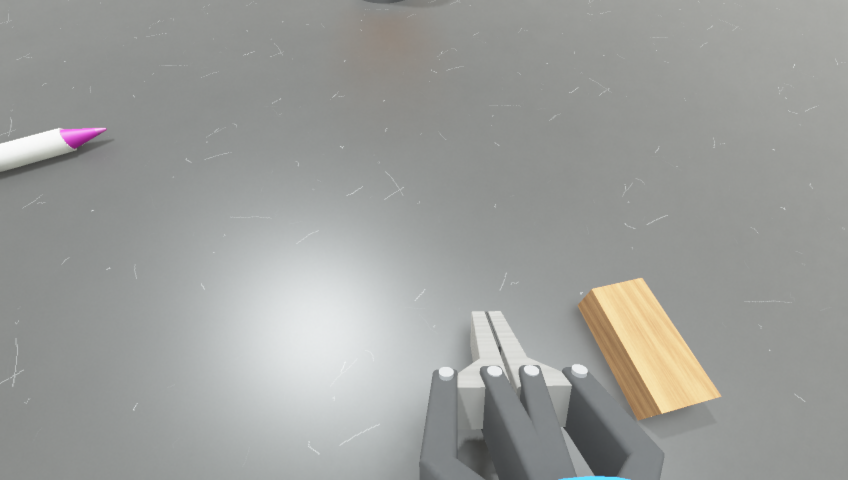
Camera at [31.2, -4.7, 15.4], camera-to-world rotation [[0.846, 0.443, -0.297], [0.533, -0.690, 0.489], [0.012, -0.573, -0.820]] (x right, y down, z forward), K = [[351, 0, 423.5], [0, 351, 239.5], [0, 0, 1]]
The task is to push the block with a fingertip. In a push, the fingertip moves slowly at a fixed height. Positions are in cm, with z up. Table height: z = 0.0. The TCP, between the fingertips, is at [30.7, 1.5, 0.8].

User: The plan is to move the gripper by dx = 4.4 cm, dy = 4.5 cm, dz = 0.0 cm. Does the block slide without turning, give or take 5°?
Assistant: No

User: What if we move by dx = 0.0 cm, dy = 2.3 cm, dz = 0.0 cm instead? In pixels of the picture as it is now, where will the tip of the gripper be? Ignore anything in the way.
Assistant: [507, 287]

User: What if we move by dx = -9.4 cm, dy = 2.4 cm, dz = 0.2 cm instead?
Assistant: [350, 201]

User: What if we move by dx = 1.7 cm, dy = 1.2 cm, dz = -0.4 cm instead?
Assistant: [530, 330]
